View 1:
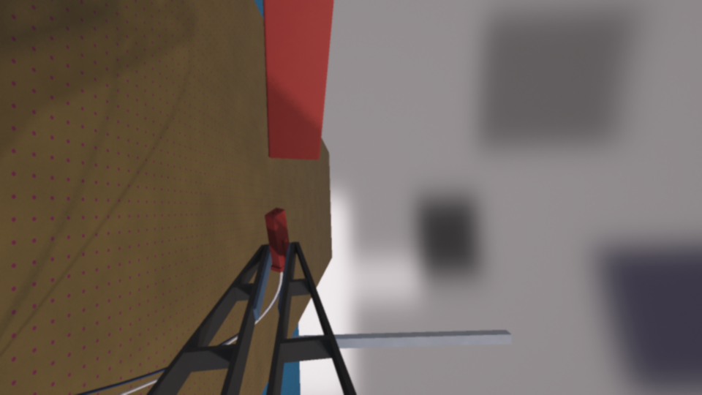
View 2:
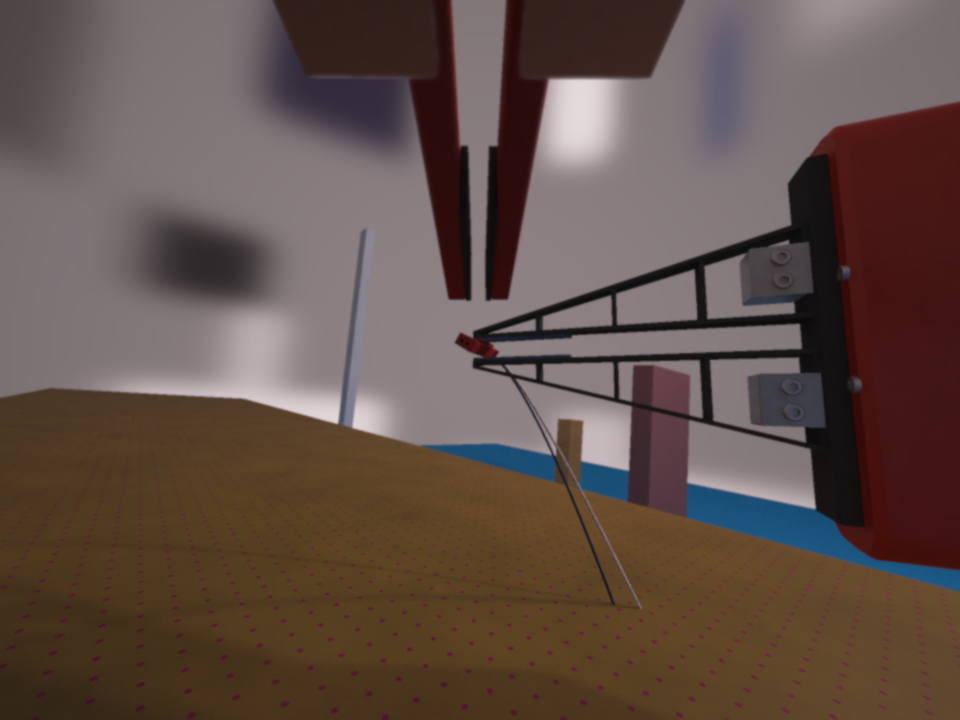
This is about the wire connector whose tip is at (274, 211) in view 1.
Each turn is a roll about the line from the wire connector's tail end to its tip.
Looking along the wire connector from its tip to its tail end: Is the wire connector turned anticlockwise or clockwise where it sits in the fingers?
Clockwise

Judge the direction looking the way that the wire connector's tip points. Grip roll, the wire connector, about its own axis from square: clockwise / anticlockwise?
Anticlockwise

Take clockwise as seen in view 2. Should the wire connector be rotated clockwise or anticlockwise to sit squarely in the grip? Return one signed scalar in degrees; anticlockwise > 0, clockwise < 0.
32

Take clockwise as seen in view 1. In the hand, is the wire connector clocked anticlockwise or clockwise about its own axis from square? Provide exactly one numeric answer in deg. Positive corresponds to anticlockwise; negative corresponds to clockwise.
-32
